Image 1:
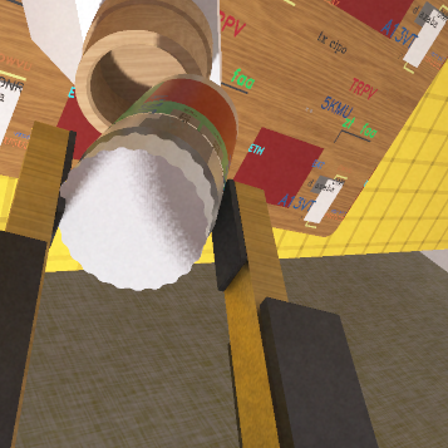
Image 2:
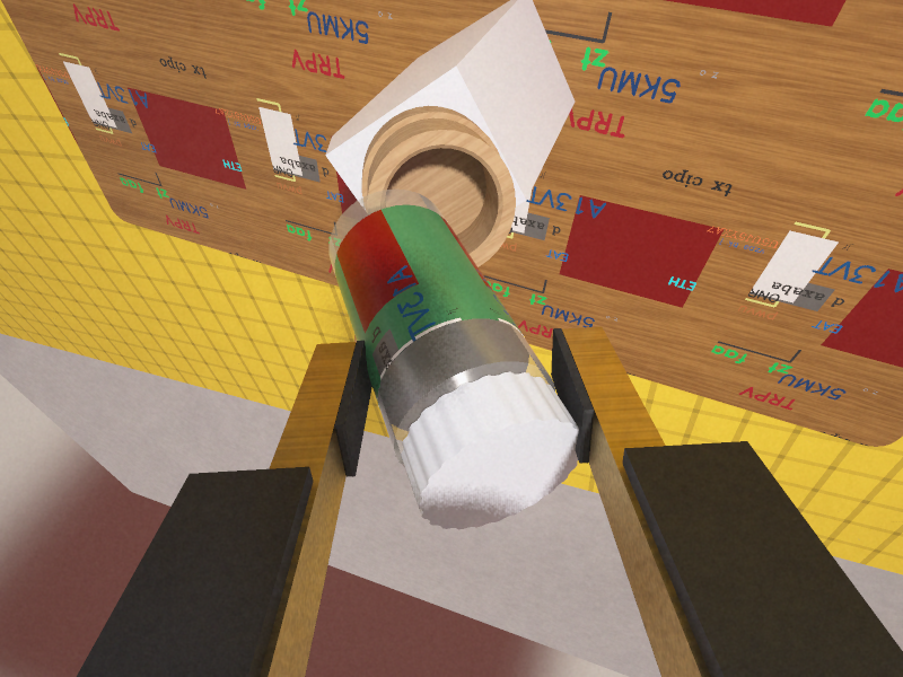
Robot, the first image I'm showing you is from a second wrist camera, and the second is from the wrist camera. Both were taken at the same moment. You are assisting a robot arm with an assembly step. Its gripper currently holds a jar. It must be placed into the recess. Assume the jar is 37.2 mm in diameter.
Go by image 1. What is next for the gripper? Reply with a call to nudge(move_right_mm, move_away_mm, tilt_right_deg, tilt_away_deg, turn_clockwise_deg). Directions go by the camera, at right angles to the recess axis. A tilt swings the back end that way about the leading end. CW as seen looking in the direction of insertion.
nudge(-19.5, -0.8, 8, 16, 0)
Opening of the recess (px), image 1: [139, 92]
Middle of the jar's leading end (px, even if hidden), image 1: [187, 124]
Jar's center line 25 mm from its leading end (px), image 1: [176, 143]
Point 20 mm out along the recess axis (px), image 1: [133, 120]
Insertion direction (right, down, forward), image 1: [0.09, -0.64, 0.76]
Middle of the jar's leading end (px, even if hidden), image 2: [388, 241]
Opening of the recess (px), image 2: [442, 209]
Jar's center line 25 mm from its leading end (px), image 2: [411, 289]
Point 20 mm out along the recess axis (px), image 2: [450, 228]
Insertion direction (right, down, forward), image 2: [-0.13, -0.51, 0.85]
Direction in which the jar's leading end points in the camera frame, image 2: [-0.34, -0.65, 0.67]
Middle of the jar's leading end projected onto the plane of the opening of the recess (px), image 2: [386, 225]
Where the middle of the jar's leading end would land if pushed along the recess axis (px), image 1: [189, 103]

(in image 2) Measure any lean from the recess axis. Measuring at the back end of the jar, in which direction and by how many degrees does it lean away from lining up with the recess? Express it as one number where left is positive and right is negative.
-10.0°
